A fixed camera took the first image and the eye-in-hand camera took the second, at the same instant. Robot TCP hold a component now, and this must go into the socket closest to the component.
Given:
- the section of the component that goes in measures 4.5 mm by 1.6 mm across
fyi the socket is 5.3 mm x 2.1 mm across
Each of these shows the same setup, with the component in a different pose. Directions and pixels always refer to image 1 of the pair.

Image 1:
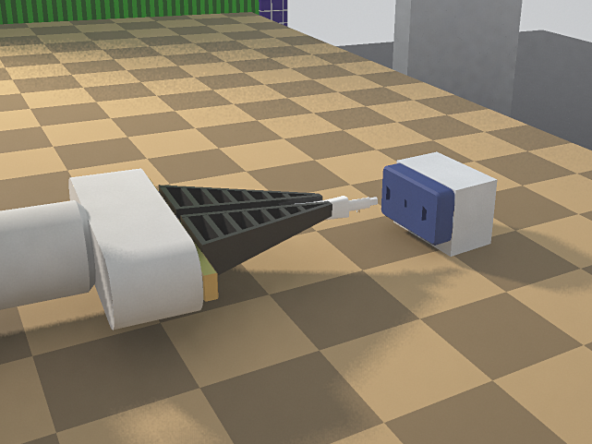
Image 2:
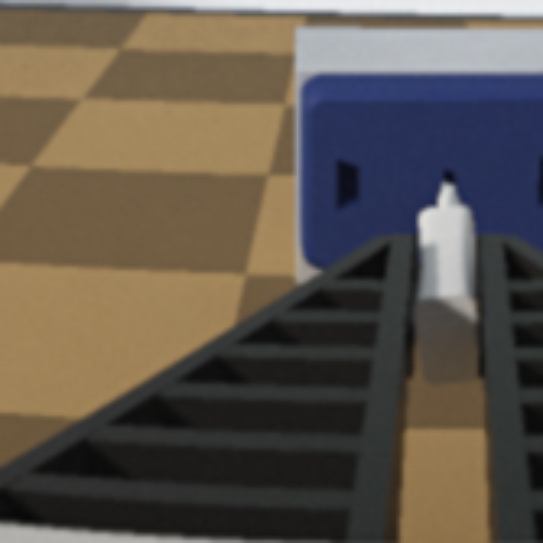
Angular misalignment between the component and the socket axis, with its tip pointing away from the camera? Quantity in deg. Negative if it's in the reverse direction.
-7
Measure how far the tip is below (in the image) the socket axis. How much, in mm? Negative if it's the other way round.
-5
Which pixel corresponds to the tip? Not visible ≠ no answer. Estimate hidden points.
[377, 201]
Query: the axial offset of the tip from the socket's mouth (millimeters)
18 mm

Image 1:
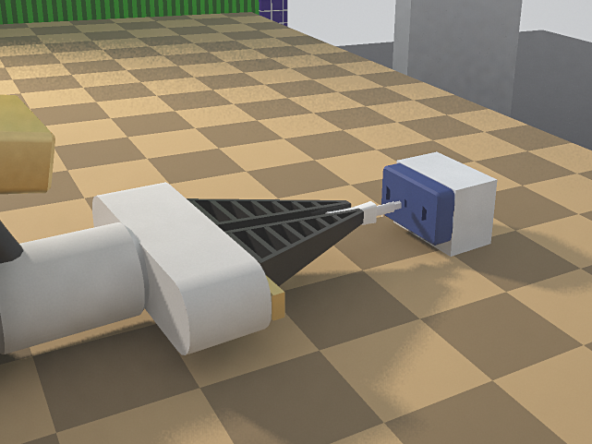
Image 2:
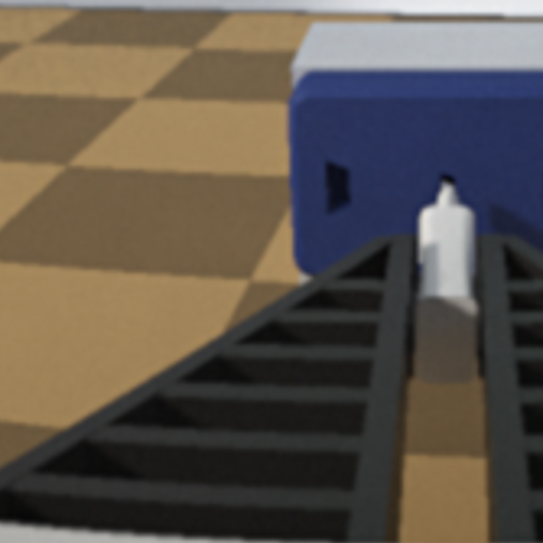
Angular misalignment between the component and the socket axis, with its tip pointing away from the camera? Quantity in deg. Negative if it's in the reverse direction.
0
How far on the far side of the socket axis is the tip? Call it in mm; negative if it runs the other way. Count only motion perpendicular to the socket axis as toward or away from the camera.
0
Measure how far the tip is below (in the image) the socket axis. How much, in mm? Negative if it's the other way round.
0
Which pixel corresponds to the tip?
[400, 205]
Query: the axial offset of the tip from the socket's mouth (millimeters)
4 mm

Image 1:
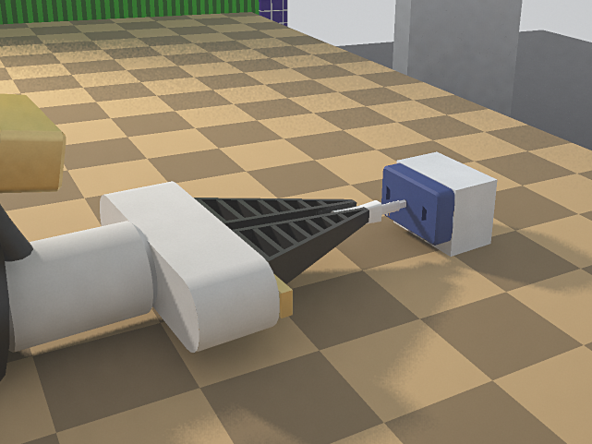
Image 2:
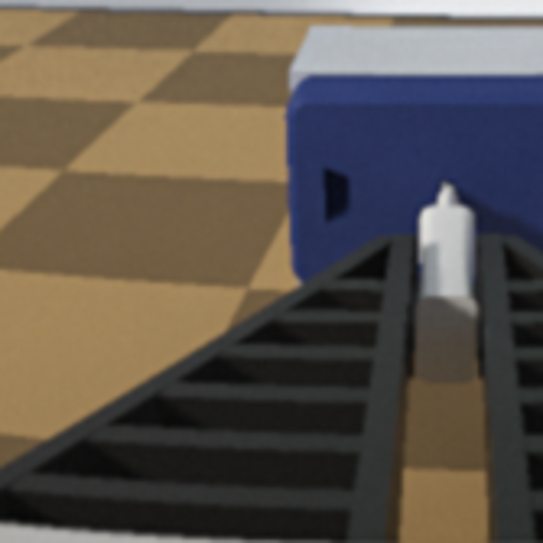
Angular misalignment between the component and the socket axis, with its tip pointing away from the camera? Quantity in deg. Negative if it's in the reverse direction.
0
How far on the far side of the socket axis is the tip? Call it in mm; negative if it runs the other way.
0
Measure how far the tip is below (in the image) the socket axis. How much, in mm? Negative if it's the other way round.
0
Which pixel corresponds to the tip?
[405, 203]
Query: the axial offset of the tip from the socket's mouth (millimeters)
0 mm

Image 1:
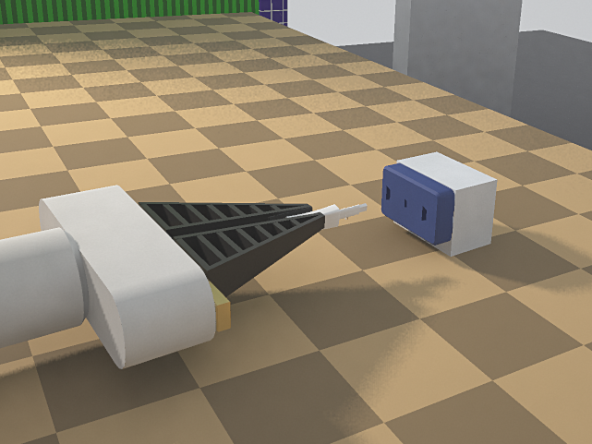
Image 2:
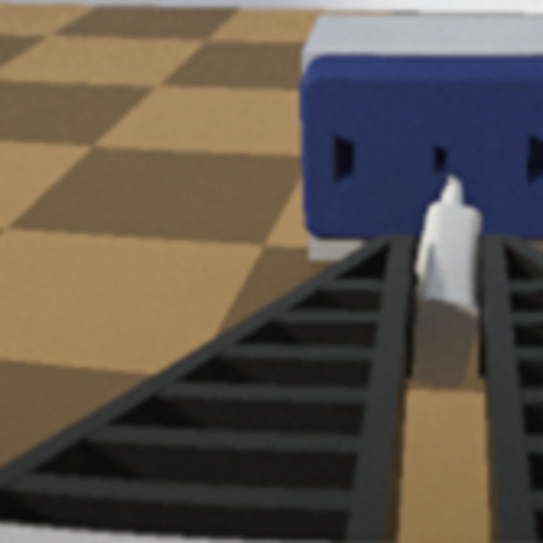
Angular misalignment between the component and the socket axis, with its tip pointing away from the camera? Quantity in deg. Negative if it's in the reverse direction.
-2
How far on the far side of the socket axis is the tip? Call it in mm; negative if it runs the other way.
-4
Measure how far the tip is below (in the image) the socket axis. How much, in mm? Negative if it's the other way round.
-3
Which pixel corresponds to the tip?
[366, 207]
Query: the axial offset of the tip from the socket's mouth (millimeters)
28 mm
